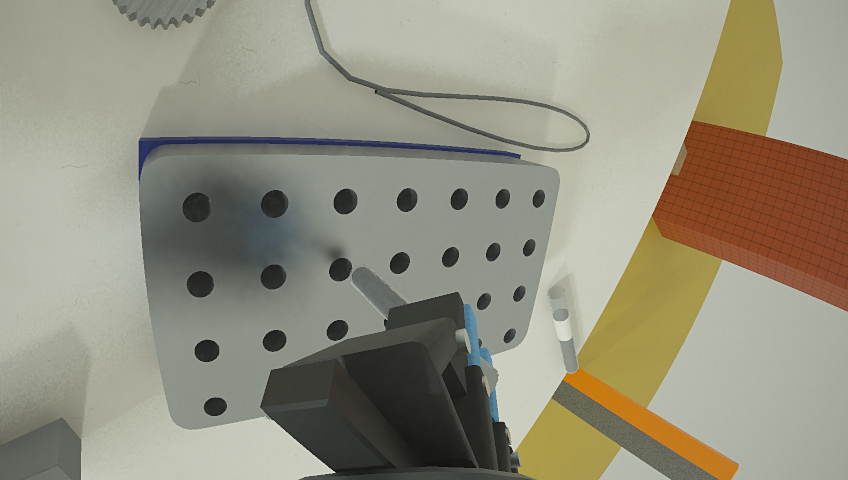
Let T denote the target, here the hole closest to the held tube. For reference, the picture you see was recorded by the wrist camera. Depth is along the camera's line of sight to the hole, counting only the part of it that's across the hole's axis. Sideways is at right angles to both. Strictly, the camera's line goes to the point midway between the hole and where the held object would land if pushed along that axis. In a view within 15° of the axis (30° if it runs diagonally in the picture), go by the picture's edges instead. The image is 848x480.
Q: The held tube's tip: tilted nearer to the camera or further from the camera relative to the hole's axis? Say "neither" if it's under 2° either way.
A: neither
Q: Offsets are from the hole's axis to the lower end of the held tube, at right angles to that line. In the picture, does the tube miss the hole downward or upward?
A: It misses upward in the picture.
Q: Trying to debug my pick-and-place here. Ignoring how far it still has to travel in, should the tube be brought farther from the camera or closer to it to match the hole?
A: Closer
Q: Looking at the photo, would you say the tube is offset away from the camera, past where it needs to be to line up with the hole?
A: Yes
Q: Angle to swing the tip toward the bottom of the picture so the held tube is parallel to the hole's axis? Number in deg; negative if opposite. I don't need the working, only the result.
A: 2
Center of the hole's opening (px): [340, 269]
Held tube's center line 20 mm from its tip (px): [386, 300]
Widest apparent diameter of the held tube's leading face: 22 px
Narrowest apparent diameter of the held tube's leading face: 18 px
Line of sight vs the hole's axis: 33°
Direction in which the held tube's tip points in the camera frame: [-0.53, -0.33, 0.78]
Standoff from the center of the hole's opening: 9.6 mm
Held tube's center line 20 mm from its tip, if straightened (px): [388, 299]
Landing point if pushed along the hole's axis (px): [347, 264]
